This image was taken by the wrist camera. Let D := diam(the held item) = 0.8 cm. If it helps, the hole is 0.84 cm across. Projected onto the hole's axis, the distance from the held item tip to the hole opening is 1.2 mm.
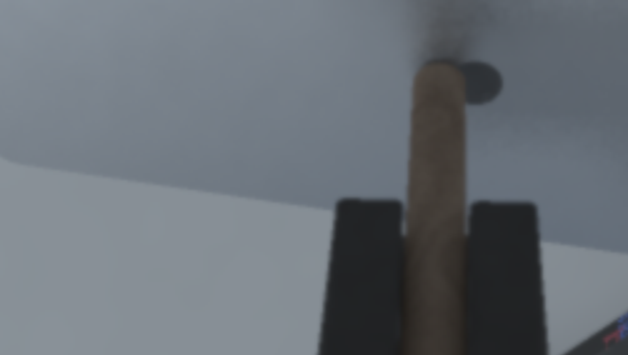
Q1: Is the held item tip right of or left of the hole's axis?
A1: Left

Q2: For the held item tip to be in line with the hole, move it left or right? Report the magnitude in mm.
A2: Right, 5.5 mm

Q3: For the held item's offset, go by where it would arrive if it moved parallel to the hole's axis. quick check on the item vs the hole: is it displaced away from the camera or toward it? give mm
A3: toward the camera, 0.7 mm
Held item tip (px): [438, 84]
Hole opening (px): [475, 83]
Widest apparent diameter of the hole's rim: 55 px
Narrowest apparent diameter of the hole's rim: 44 px
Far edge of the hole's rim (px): [475, 105]
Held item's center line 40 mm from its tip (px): [435, 281]
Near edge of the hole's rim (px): [475, 61]
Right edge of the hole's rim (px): [502, 83]
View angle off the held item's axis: 37°
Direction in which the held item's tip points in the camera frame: [0.00, -0.59, 0.81]
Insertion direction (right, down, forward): [0.00, -0.59, 0.81]
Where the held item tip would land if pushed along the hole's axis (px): [439, 79]
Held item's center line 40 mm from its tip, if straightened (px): [434, 281]
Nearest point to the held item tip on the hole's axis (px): [475, 88]
